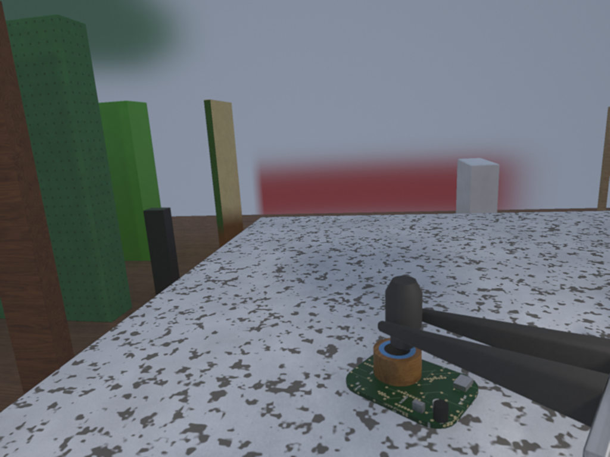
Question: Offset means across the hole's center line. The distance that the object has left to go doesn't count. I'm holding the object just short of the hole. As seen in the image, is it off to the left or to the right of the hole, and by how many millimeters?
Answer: To the right, 3.3 mm
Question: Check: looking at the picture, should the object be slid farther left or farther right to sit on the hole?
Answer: Farther left
